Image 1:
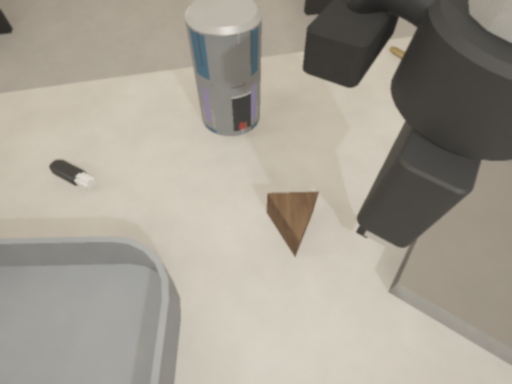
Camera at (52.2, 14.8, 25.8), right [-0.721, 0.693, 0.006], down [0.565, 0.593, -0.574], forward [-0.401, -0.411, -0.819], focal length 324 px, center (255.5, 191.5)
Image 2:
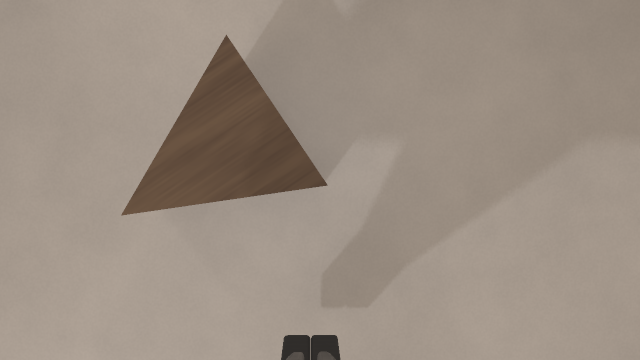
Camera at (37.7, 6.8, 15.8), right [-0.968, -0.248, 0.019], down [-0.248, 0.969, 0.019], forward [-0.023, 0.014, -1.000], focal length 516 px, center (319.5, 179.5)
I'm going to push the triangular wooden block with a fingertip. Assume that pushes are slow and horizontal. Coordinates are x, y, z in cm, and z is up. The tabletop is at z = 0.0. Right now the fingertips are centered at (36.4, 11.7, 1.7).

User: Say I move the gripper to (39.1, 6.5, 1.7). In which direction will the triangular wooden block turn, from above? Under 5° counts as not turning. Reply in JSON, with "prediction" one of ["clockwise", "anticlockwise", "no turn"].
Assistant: {"prediction": "anticlockwise"}
